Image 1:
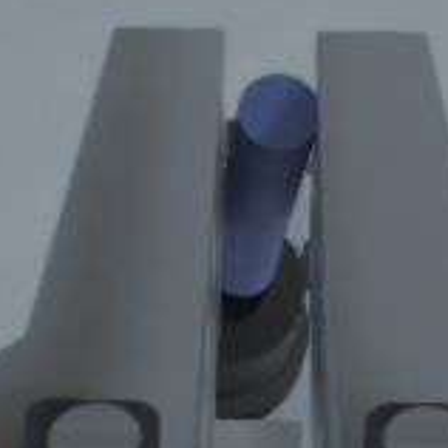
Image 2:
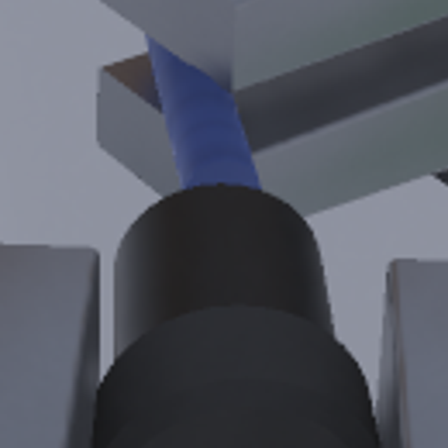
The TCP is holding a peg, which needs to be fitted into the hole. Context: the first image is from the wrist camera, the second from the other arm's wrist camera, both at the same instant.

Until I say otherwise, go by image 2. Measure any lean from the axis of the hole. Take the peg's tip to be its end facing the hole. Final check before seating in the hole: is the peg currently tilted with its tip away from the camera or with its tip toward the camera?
It is tilted with its tip 3° toward the camera.
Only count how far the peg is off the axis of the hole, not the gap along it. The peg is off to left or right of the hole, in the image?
Right
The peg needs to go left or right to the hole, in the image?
Left
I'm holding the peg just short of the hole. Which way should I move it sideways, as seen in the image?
Left.
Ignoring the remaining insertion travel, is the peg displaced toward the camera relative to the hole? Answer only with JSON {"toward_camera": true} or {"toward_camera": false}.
{"toward_camera": false}
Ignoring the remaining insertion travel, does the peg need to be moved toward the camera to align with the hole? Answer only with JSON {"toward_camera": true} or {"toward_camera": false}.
{"toward_camera": true}
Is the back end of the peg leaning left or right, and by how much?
Left, 5°
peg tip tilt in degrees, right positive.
5
